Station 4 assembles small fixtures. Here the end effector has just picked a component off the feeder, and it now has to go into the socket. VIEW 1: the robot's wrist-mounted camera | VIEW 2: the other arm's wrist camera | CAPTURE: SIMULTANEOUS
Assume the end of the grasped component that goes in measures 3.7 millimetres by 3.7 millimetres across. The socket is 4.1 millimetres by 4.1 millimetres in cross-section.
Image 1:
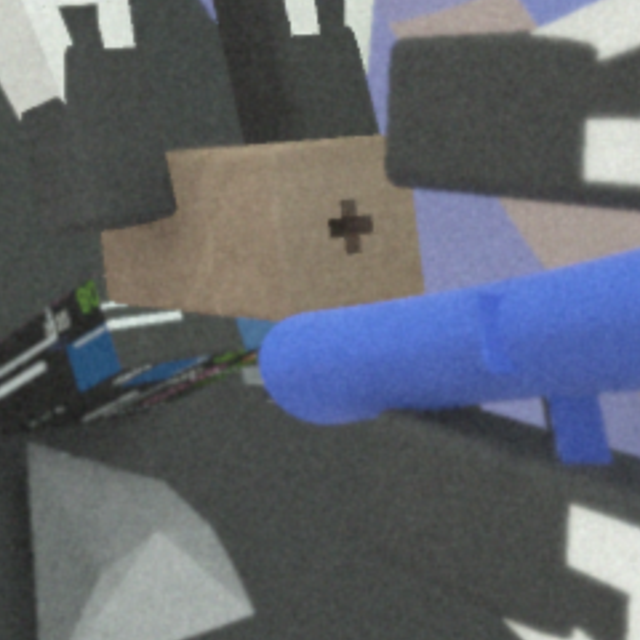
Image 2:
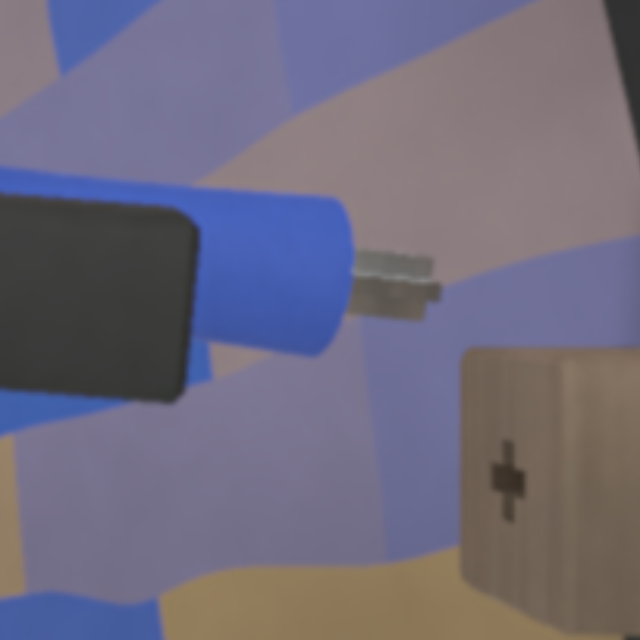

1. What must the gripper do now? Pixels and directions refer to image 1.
Swing the component's back end 11° toward the bottom of the picture and 8° away from the viewer, pivoting on its leading end. Turn it 7° anticlockwise, as seen from its back end. Move the component 11.4 mm toward the top of the picture and 7.7 mm away from the viewer. Then guide it straight in.
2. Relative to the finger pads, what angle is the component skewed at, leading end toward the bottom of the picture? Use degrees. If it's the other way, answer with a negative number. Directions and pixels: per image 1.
17
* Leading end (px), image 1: [265, 375]
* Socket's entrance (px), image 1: [351, 226]
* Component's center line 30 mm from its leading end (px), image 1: [595, 328]
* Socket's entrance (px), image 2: [507, 480]
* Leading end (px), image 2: [424, 289]
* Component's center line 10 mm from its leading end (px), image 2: [266, 271]
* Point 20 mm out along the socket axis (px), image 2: [118, 484]
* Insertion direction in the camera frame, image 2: [1.00, 0.00, 0.06]
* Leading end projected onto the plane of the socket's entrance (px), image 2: [435, 289]
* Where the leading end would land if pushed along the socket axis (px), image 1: [259, 374]
